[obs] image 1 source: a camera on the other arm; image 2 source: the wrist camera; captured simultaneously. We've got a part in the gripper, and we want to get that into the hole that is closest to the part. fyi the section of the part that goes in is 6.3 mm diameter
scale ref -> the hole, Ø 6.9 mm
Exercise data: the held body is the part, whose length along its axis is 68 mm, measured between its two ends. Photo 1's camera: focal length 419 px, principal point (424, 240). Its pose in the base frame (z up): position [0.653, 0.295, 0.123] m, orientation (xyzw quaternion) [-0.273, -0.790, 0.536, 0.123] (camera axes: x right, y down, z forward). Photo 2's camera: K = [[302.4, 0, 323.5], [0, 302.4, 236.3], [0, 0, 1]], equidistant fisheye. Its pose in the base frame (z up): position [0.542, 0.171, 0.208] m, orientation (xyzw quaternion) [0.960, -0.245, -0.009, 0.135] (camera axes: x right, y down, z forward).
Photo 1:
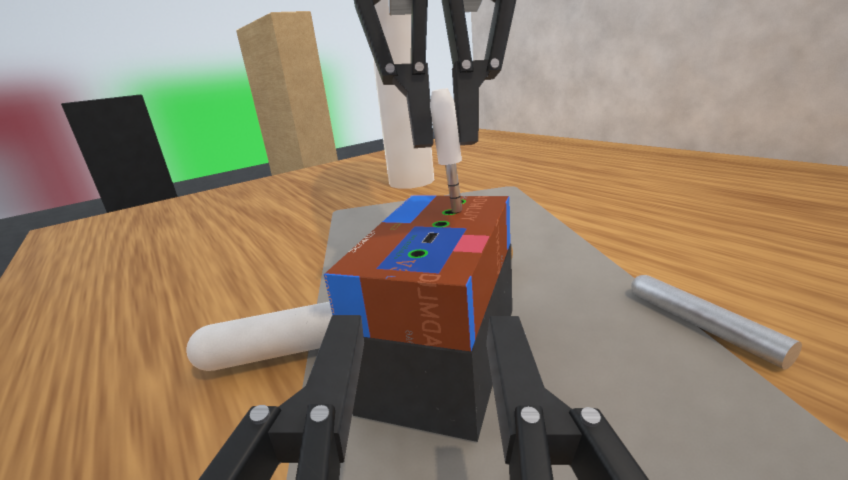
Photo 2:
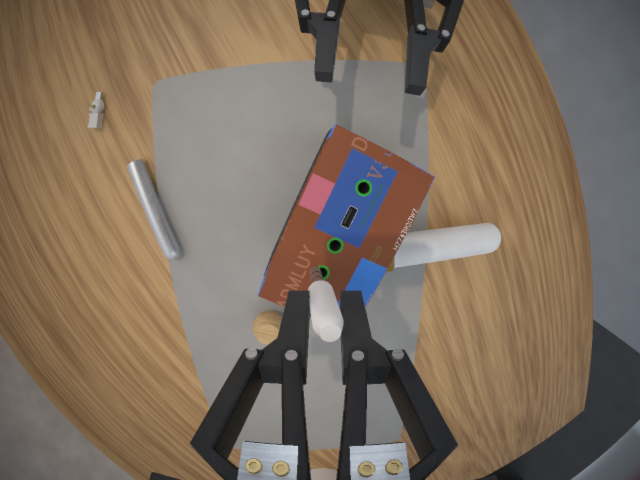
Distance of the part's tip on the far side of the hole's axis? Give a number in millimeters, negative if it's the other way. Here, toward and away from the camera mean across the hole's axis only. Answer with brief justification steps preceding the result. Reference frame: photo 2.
Photo 2: leading end at (315, 270), hole at (321, 272)
Photo 1: leading end at (457, 211), hole at (450, 212)
Let g be the gap along the axis, d the offset away from photo 2's camera, and s the offset to the right in photo 2
s ≈ -3.8 mm
In photo 2 it looks -1.7 mm out along the axis: 0.38 g + 0.93 d + 0.03 s = -1.7
In photo 1 it looks -0.1 mm out along the axis: 0.94 g + 0.33 d - 0.07 s = -0.1
Solving: g = 0.2 mm, d = -1.8 mm
So: -1.8
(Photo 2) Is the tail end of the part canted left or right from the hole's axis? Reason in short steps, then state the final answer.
Leading end at (315, 270)
50 mm back along its center line: (325, 311)
If it were straight, that would be at (317, 311)
The difference has a component of 7.5 px right
At about 2.25 px/mm, that's 7.5 / 2.25 = 3.3 mm
Its tail end leans asin(3.3 / 50) = 4° that way, so its leading end points left
So: Right
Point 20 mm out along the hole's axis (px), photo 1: (447, 179)
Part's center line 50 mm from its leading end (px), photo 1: (444, 125)
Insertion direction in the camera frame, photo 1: [0.10, 0.91, 0.40]
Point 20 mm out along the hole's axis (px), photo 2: (323, 286)
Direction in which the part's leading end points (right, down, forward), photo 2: [-0.12, -0.26, 0.96]
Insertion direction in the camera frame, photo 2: [-0.05, -0.26, 0.96]
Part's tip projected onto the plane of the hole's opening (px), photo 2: (315, 270)
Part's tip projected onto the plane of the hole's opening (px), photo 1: (457, 212)
